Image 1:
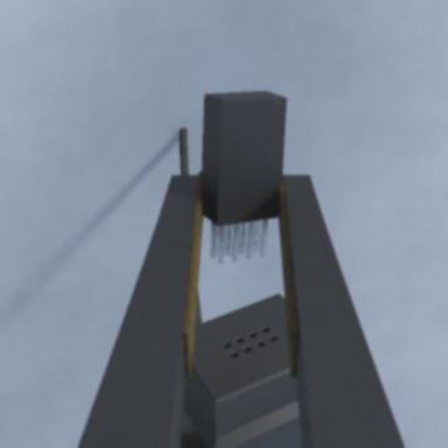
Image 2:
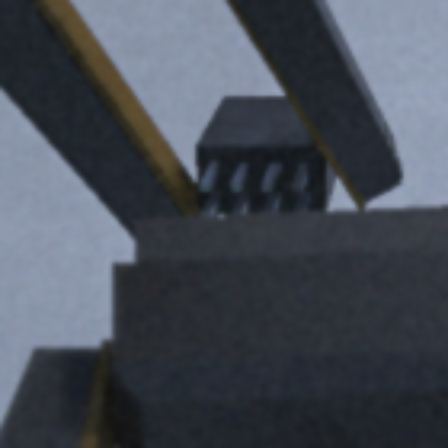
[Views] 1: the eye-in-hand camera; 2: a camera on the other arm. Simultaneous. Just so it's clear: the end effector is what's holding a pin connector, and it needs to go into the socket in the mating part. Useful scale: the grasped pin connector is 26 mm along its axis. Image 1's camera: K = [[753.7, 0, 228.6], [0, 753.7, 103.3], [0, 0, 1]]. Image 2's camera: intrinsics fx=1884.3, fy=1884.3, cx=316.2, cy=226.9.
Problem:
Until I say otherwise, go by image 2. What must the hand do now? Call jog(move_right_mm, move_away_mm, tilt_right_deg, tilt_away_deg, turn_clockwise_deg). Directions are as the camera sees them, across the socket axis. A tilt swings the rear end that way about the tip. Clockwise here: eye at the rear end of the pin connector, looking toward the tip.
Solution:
jog(1.9, 0.2, -9, -12, -1)
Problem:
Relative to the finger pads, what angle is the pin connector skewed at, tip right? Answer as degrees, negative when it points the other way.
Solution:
-3
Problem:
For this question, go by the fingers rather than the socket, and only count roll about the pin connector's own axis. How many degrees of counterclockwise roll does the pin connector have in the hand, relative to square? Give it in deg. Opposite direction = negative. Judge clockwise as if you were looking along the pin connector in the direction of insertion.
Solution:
+28
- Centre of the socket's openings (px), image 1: (250, 341)
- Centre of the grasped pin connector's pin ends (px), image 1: (238, 256)
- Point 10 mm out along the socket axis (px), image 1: (249, 294)
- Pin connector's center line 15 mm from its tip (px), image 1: (242, 165)
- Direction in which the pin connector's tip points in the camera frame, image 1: [-0.04, 0.98, 0.18]
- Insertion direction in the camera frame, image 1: [0.03, 0.91, 0.42]
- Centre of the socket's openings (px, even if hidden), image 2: (293, 315)
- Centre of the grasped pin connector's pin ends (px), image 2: (251, 203)
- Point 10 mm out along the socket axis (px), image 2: (283, 250)
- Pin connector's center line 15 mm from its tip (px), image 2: (271, 156)
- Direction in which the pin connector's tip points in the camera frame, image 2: [-0.08, 0.29, -0.95]
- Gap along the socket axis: 18.3 mm
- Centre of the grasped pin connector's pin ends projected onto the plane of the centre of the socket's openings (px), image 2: (267, 316)
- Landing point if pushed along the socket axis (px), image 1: (240, 345)
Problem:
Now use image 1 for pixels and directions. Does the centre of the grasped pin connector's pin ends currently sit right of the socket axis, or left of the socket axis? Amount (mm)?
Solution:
1.7 mm left
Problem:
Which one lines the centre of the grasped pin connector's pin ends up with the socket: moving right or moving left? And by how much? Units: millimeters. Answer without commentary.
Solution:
1.7 mm right
